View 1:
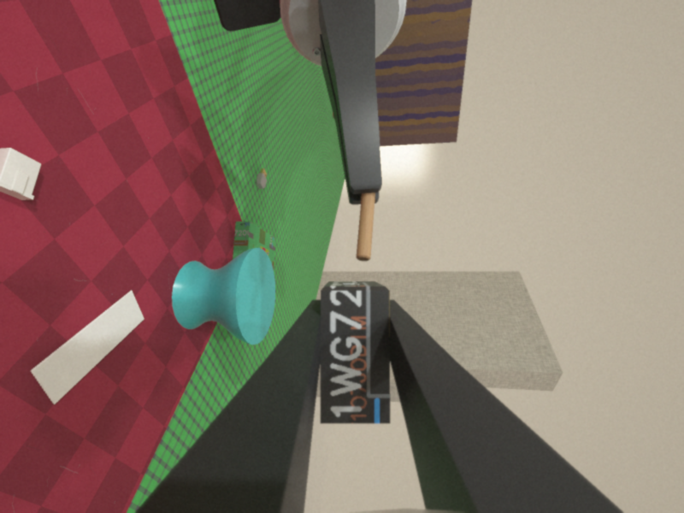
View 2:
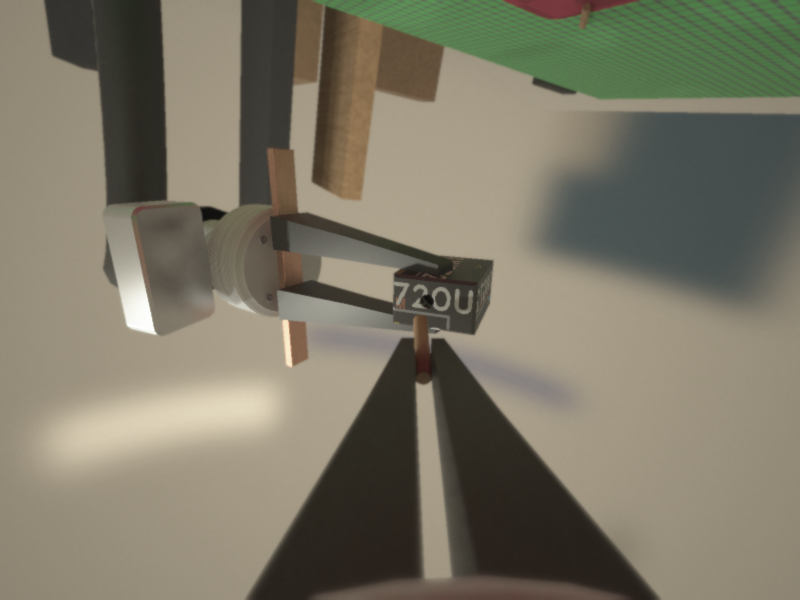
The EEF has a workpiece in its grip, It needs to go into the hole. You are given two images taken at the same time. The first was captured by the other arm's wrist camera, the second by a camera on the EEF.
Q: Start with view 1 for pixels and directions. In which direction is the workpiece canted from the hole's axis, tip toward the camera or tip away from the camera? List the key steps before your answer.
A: If it were straight, the workpiece would be seen about 91° from end-on
It's seen about 110° from end-on
Its tail end leans 110 - 91 = 19° away from the camera, so its tip points toward the camera
=> Toward
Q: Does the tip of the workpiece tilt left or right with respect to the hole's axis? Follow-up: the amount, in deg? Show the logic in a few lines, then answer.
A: Tip at (363, 259)
20 mm back along its center line: (366, 214)
If it were straight, that would be at (363, 208)
The difference has a component of 4.1 px right
At about 2.48 px/mm, that's 4.1 / 2.48 = 1.7 mm
Its tail end leans asin(1.7 / 20) = 5° that way, so its tip points left
=> 5° left
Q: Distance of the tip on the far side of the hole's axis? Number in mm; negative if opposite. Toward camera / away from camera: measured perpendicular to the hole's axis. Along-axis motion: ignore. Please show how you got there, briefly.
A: View 1: tip at (363, 259), hole at (350, 283)
View 2: tip at (420, 320), hole at (427, 301)
Let g be the gap along the axis, d the offset away from view 1's camera, and s the offset to the right in view 1
s ≈ 5.2 mm
In view 1 it looks 9.6 mm out along the axis: 1.0 g + 0.06 d = 9.6
In view 2 it looks 3.4 mm across the axis (right is positive): 0.8 d + 0.6 s = 3.4
Solving: g = 9.6 mm, d = 0.3 mm
=> +0.3
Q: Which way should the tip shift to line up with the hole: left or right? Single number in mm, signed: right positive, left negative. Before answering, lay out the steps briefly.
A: Tip at (363, 259), hole at (350, 283)
Gap along the axis ≈ 9.6 mm
Pushed straight in, it lands at (363, 283)
Its miss has a component of 13.2 px right
Scale that way ≈ 2.56 px/mm
Offset = 13.2 / 2.56 = 5.2 mm
=> -5.2
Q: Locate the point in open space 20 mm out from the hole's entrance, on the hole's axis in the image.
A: (350, 232)
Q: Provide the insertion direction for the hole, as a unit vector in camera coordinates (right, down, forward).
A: [0.00, 1.00, -0.02]
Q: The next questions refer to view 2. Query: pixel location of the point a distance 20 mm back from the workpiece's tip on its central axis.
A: (421, 344)
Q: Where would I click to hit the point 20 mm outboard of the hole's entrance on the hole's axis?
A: (412, 316)
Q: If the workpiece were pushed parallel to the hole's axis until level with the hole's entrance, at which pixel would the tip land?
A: (427, 312)
